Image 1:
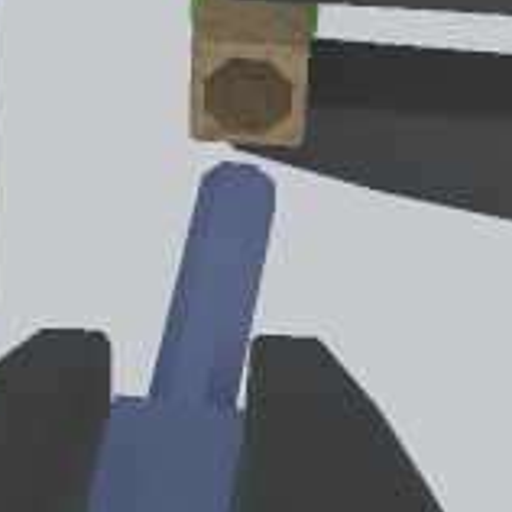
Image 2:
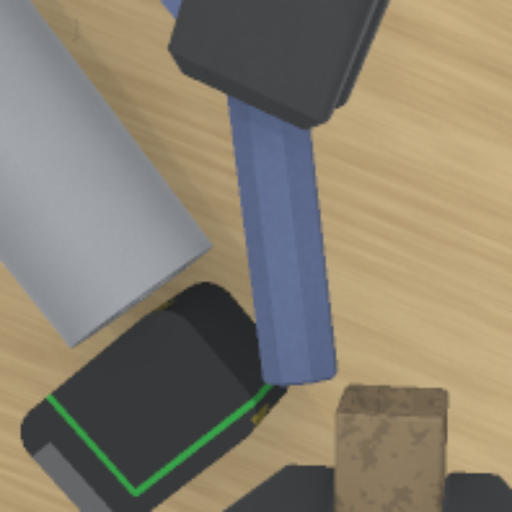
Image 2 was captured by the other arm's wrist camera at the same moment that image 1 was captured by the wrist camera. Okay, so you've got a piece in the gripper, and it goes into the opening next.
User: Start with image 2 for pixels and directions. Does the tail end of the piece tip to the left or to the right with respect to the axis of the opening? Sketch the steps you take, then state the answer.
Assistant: Tip at (301, 379)
20 mm back along its center line: (280, 200)
If it were straight, that would be at (300, 201)
The difference has a component of 21.5 px to the left
At about 9.26 px/mm, that's 21.5 / 9.26 = 2.3 mm
Its tail end leans asin(2.3 / 20) = 7° that way, so its tip points to the right
Answer: Left
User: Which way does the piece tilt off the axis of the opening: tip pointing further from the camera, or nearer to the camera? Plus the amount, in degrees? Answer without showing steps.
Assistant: Nearer, 7°
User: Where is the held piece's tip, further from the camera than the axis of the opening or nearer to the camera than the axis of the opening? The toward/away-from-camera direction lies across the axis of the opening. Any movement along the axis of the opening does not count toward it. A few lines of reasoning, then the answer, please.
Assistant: Image 2: tip at (301, 379), opening at (393, 400)
Image 1: tip at (239, 188), opening at (248, 97)
Let g be the gap along the axis, d the offset away from image 2's camera, and s the offset to the right in image 2
s ≈ -10.5 mm
In image 2 it looks 2.1 mm out along the axis: 0.96 g + 0.29 d + 0.01 s = 2.1
In image 1 it looks -0.3 mm across the axis (right is positive): -0.99 d - 0.13 s = -0.3
Solving: g = 1.8 mm, d = 1.7 mm
Answer: Further
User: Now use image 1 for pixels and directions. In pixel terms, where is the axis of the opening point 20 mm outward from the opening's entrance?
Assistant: (240, 206)
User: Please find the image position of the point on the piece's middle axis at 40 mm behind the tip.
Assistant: (176, 472)
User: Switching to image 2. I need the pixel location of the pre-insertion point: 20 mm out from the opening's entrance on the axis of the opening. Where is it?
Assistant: (397, 224)
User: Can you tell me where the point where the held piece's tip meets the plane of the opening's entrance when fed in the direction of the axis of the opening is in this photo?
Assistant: (301, 394)
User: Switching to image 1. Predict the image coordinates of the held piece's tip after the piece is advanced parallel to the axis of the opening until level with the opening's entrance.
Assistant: (240, 178)
